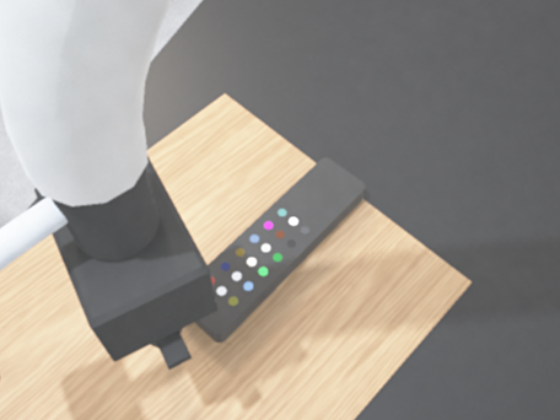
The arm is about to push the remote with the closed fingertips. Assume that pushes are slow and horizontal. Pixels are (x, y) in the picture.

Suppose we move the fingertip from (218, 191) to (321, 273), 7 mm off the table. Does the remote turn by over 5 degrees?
Yes.
